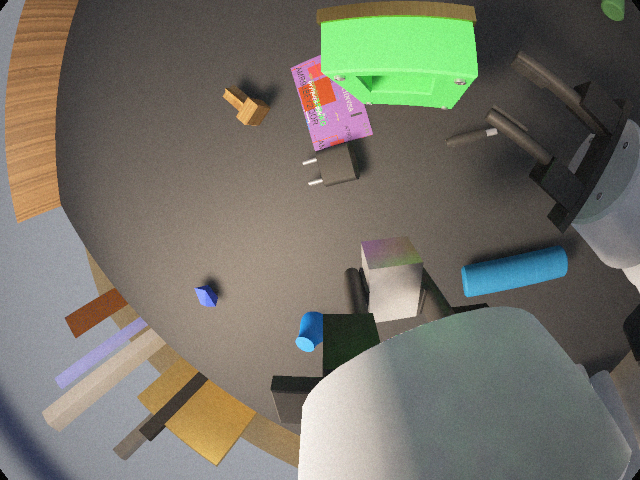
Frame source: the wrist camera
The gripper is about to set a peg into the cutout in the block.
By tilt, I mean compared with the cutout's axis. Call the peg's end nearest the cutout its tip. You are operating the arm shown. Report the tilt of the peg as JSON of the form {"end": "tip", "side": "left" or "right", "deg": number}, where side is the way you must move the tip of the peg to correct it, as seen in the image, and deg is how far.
{"end": "tip", "side": "right", "deg": 5}
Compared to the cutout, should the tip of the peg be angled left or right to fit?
Right.
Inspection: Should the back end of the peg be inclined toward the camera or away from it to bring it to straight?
The back end should be inclined 9° toward the camera.
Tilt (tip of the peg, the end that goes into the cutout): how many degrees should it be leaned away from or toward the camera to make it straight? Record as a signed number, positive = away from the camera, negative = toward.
9°
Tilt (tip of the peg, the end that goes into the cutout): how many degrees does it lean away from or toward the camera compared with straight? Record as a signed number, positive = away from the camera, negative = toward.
-9°
